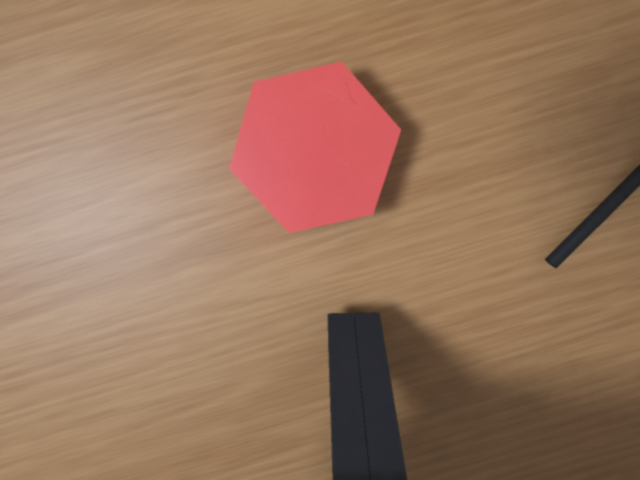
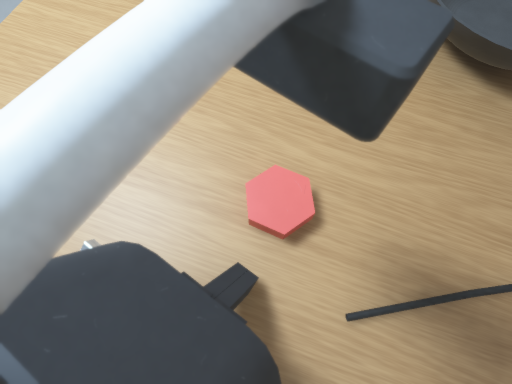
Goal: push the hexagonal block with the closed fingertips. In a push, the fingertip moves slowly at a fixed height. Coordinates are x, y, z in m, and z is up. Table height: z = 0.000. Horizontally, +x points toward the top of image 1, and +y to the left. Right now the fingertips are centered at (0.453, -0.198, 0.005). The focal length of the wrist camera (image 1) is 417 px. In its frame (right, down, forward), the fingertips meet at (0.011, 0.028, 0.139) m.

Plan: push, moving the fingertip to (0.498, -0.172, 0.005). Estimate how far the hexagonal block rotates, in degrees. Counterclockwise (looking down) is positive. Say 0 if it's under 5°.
-25
